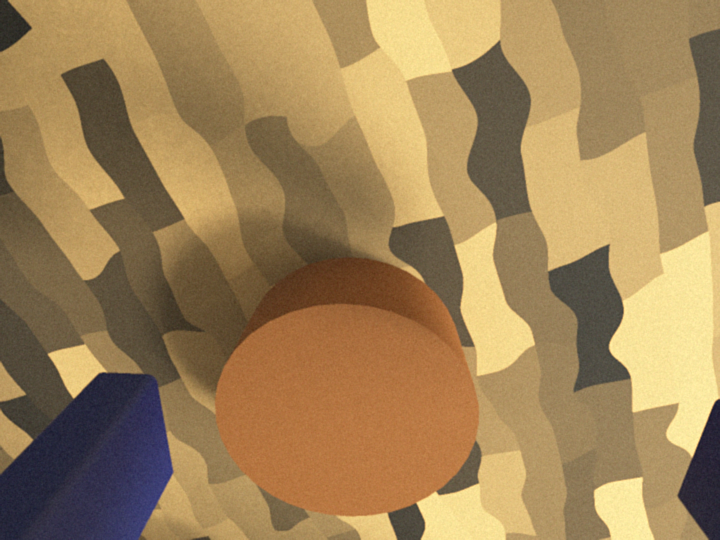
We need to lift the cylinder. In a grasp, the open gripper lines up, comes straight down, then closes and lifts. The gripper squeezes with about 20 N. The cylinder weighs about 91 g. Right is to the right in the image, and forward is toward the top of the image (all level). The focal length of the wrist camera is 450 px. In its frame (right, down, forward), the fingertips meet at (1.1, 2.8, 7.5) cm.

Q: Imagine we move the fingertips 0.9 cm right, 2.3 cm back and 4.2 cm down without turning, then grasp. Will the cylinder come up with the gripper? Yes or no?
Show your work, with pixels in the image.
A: Open fingertips: (281, 384) and (602, 397)
Their height above the table: 1.8 cm
Way in: a finger hits the cylinder at (238, 438).
Answer: No

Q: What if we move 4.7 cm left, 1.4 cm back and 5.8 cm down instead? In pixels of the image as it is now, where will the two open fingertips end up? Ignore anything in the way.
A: (106, 325) and (393, 336)

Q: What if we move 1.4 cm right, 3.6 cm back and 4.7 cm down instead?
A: (304, 412) and (603, 424)
